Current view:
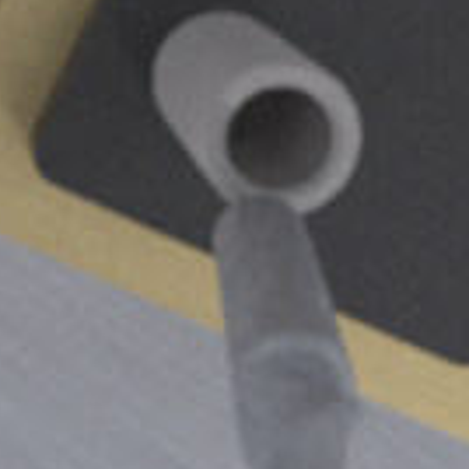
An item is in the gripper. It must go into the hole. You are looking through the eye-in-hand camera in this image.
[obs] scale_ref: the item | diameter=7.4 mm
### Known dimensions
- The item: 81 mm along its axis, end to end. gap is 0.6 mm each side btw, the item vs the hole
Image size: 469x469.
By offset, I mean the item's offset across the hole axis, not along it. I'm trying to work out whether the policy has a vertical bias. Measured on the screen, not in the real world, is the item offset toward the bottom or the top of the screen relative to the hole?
Bottom
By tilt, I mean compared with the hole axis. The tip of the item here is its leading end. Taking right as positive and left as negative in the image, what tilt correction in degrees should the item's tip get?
-8°
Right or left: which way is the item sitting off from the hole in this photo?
left
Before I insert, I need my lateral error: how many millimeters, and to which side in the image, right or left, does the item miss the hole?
1.4 mm, left
